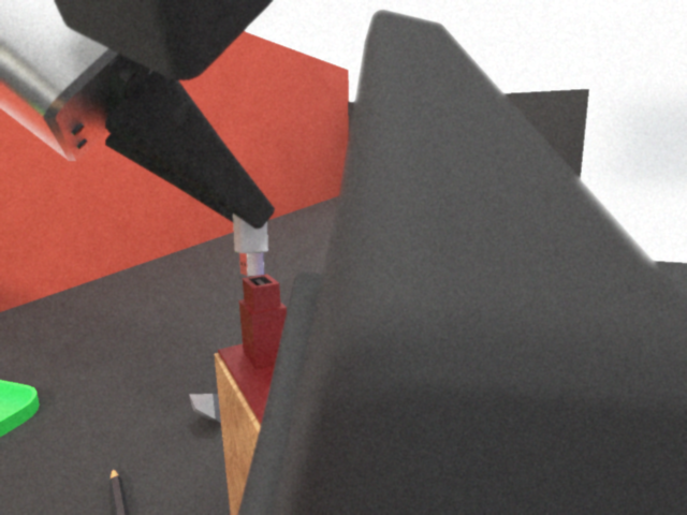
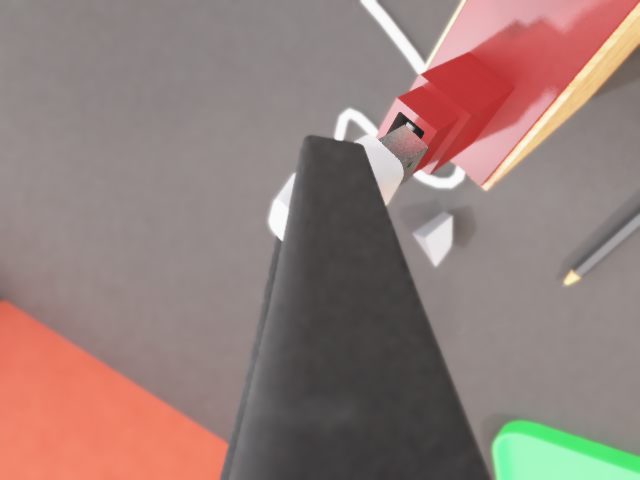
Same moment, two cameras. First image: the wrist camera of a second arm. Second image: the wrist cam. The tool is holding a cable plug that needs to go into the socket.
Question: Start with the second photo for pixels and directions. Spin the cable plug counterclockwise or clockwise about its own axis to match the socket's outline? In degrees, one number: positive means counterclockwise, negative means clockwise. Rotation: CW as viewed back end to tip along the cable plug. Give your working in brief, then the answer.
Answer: Across its tip, its midline runs from (395, 142) to (418, 164)
Matched to the socket, that would run from (395, 142) to (418, 164)
So it's rolled about 0°
Answer: 0

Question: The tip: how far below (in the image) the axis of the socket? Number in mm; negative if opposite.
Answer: 3.2

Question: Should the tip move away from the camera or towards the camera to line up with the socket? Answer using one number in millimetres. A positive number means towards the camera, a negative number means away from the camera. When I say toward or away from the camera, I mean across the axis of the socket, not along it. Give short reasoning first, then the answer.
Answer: The second photo: tip at (406, 153), socket at (400, 141)
The first photo: tip at (252, 274), socket at (260, 280)
Let g be the gap along the axis, d the offset away from the second photo's camera, and s the offset downward in the second photo
s ≈ 3.2 mm
In the second photo it looks 0.0 mm out along the axis: 0.6 g + 0.8 d - 0.02 s = 0.0
In the first photo it looks 3.2 mm out along the axis: 0.95 g + 0.3 d + 0.03 s = 3.2
Solving: g = 4.2 mm, d = -3.1 mm
Answer: -3.1

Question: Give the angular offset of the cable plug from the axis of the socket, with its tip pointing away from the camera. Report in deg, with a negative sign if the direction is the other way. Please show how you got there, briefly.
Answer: Tip at (406, 153)
30 mm back along its center line: (310, 210)
If it were straight, that would be at (324, 204)
The difference has a component of 16.2 px away from the camera
At about 3.36 px/mm, that's 16.2 / 3.36 = 4.8 mm
Its back end leans asin(4.8 / 30) = 9° that way, so its tip points towards the camera
Answer: -9
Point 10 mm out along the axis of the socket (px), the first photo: (258, 259)
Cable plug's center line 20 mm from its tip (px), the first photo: (250, 230)
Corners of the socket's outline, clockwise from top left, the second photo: (399, 110), (425, 132), (400, 170), (377, 149)
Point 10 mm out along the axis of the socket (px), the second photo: (376, 155)
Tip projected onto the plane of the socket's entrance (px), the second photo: (416, 147)
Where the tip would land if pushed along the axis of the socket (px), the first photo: (252, 283)
